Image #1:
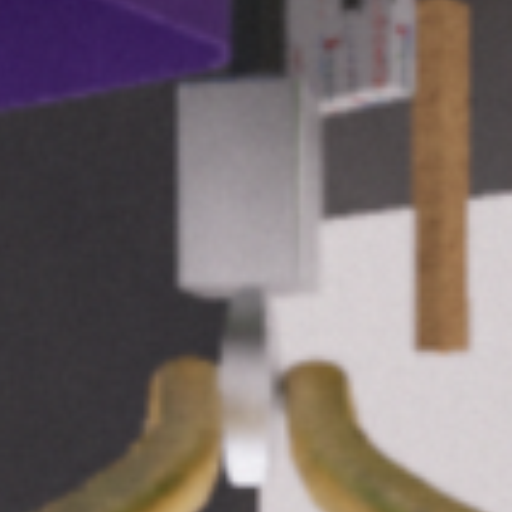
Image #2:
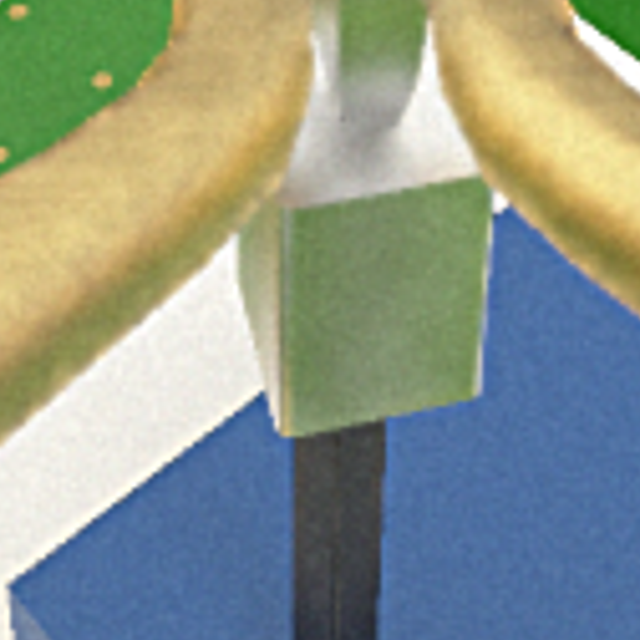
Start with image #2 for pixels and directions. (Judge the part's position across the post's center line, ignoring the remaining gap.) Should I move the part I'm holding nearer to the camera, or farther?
I should move it farther.
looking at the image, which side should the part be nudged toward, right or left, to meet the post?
left
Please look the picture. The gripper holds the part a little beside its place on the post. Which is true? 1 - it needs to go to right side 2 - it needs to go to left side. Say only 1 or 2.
2
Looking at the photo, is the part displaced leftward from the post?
No
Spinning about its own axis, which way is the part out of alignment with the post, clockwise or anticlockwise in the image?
It's out clockwise.
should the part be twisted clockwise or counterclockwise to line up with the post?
counterclockwise
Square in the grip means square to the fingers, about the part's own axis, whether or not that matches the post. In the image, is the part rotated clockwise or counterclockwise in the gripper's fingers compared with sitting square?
counterclockwise
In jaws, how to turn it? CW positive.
+13°
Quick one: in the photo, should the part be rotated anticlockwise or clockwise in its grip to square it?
It should be rotated clockwise in its grip.
